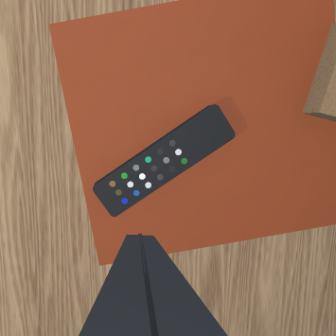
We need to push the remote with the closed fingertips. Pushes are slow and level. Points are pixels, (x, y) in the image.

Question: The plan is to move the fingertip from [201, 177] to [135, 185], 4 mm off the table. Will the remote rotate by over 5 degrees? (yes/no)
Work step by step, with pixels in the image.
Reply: In the image, it goes mostly left.
The center of mass is at [162, 161].
The push's line passes below the center of mass.
Pushing left, below the center of mass, turns it clockwise.
Answer: yes
